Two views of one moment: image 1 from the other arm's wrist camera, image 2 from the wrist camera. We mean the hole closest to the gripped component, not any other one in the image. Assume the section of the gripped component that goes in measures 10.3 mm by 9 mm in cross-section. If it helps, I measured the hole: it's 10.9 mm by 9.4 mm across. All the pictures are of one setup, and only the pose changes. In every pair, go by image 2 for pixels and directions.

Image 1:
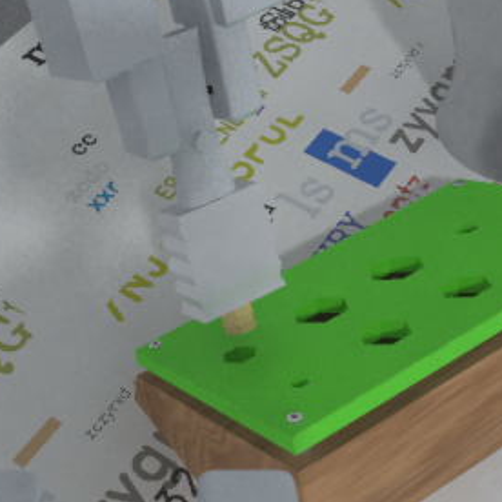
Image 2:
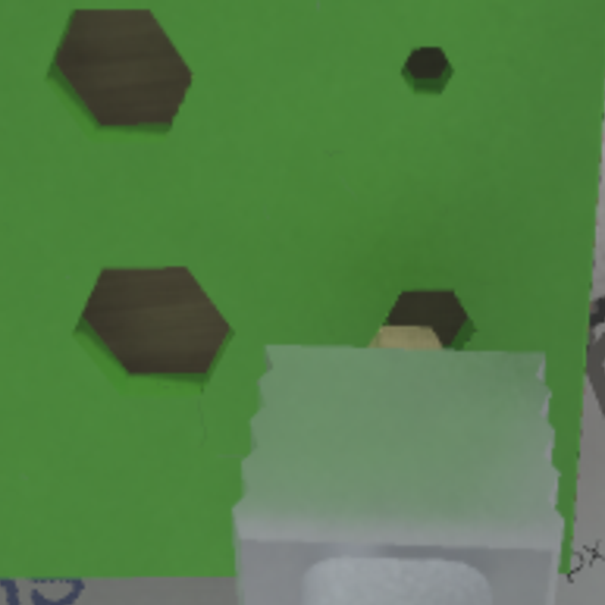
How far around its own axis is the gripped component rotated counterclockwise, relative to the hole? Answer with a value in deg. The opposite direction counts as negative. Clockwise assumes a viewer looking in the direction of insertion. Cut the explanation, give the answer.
-2
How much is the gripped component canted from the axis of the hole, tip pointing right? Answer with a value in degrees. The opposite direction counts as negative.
+1

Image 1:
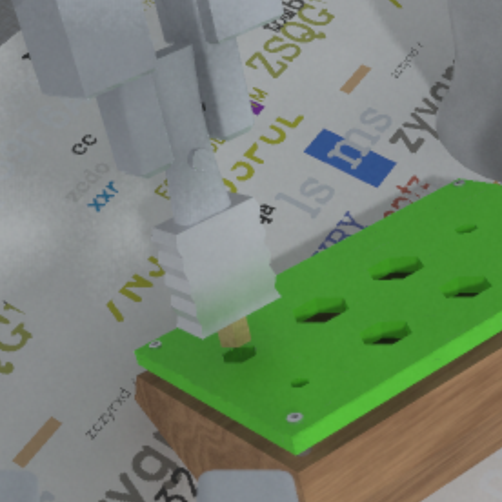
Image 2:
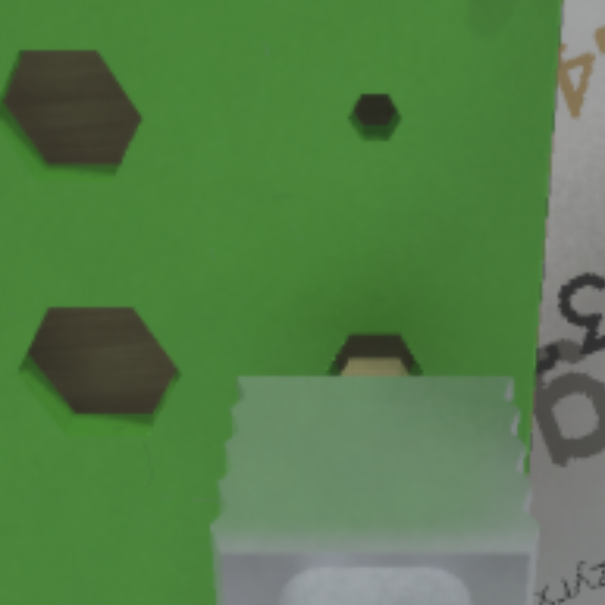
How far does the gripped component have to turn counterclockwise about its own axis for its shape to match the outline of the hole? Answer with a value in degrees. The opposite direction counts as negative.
0
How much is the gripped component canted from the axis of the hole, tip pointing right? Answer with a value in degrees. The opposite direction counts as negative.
0

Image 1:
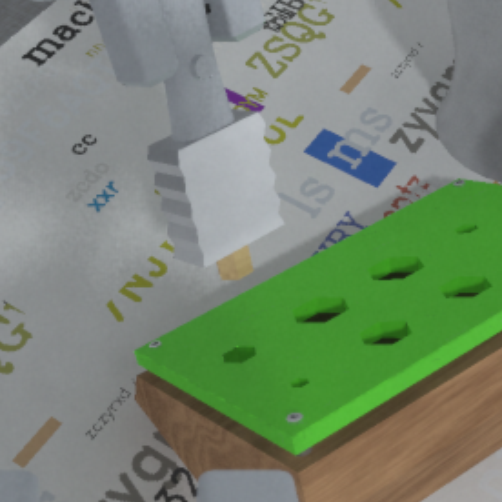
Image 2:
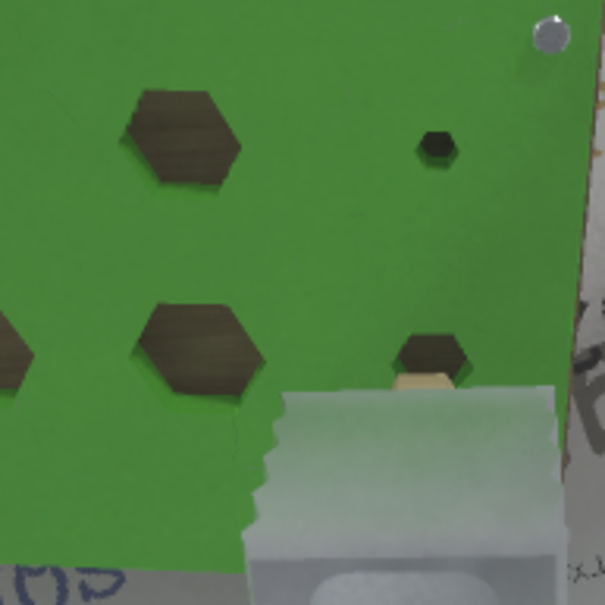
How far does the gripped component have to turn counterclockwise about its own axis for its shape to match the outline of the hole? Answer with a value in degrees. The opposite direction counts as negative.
-3
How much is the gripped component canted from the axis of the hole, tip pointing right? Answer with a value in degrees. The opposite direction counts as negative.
0

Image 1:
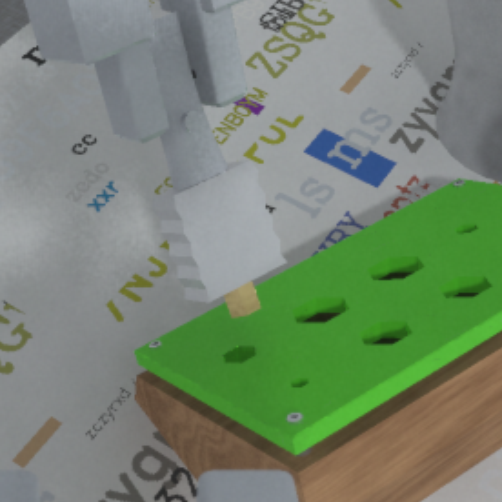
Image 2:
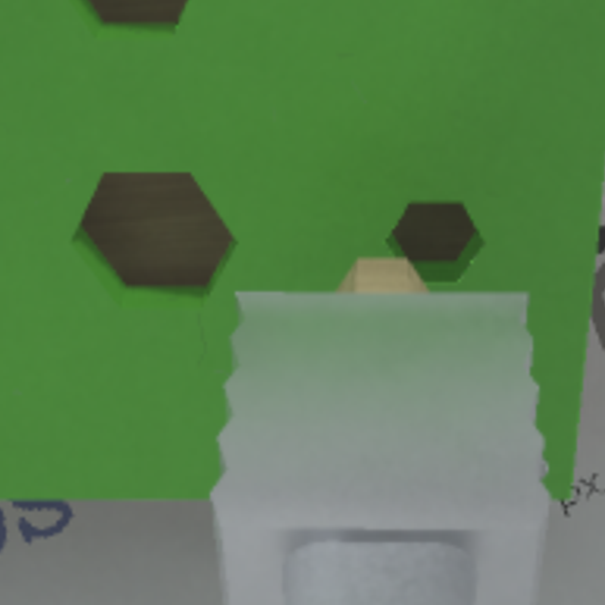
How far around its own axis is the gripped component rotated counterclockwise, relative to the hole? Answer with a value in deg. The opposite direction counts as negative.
0
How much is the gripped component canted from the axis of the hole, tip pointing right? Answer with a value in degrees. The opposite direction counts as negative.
+1

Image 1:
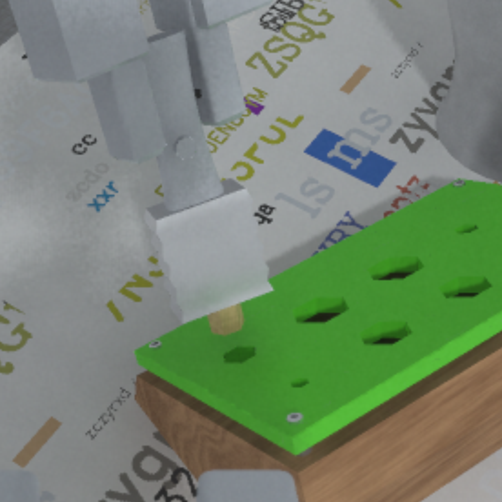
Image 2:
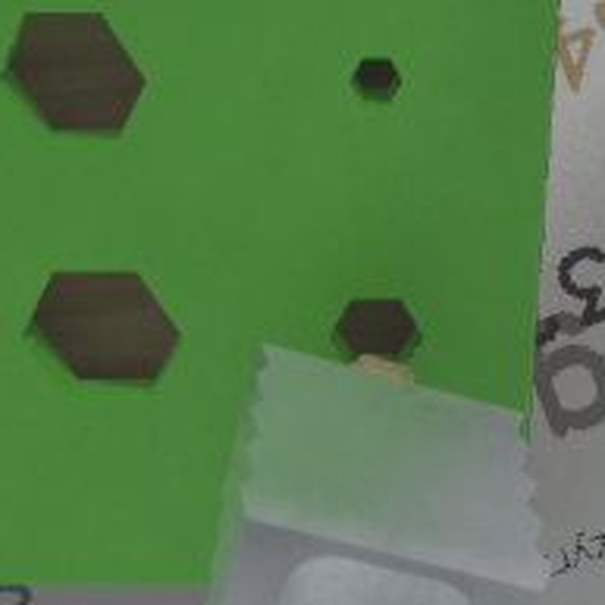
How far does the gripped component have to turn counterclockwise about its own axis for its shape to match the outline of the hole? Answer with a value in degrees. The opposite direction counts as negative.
+17
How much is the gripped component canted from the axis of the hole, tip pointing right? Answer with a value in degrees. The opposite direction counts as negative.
0
